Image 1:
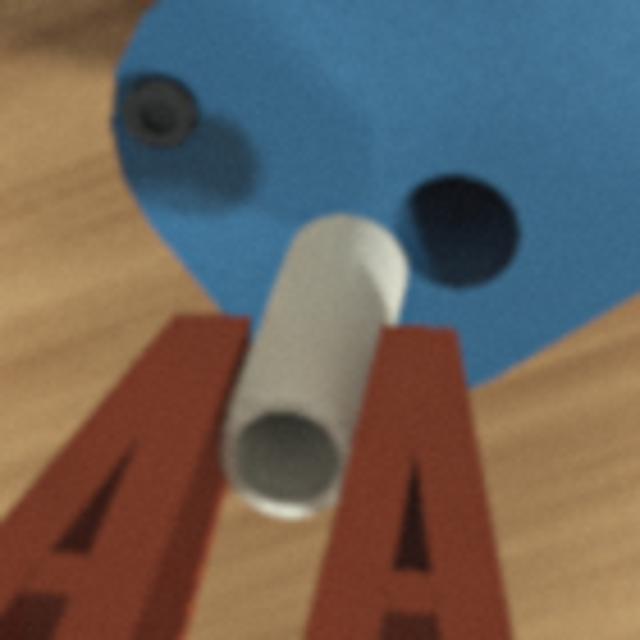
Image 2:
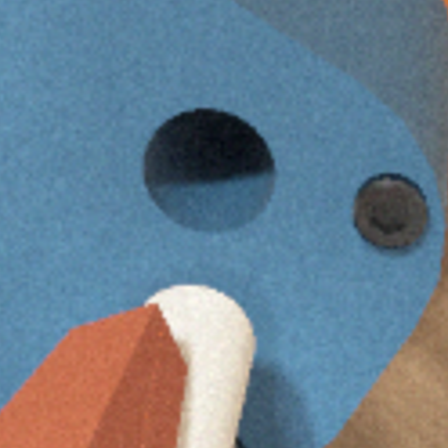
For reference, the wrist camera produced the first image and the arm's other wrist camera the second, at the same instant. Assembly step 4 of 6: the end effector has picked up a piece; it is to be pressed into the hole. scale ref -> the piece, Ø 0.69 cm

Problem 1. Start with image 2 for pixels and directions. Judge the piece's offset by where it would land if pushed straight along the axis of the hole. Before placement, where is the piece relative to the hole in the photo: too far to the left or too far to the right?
It's too far to the right.
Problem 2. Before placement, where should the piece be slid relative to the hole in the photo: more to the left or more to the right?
It should be slid more to the left.
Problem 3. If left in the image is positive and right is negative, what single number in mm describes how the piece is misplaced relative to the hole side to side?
-1.7 mm
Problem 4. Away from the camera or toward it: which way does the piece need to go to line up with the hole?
toward
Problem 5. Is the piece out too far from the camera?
Yes
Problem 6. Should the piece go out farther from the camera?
No
